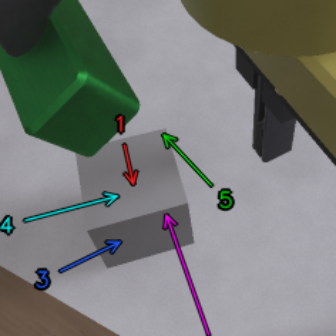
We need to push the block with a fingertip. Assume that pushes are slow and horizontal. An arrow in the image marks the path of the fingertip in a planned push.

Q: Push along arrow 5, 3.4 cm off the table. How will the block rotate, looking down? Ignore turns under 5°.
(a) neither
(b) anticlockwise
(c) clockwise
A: b
